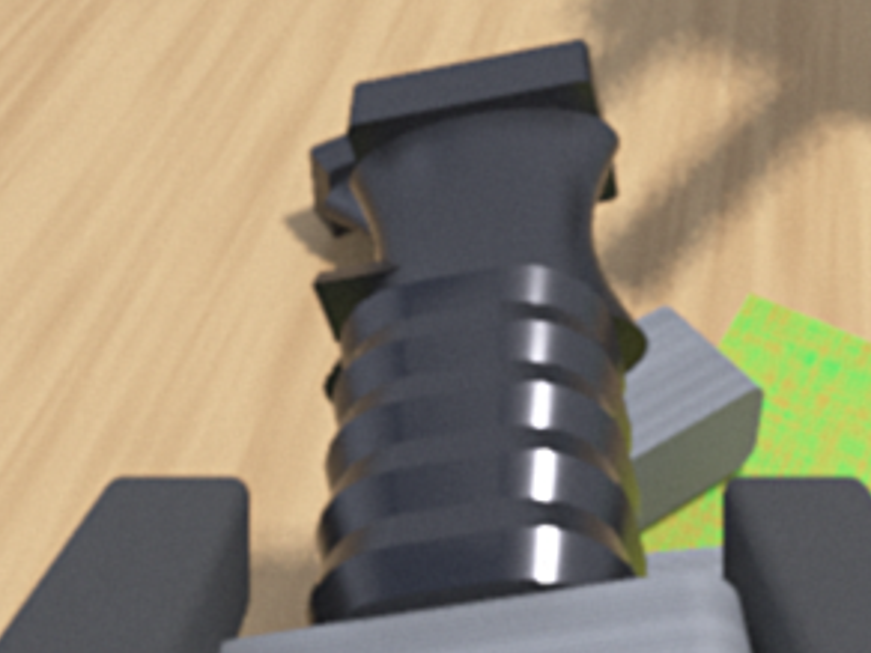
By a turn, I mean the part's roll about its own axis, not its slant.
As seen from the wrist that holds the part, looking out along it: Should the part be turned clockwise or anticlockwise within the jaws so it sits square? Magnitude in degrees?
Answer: 13° clockwise

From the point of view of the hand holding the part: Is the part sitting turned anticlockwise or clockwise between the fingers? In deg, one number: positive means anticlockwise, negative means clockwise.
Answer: +13

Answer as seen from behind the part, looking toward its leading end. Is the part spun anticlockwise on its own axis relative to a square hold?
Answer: yes
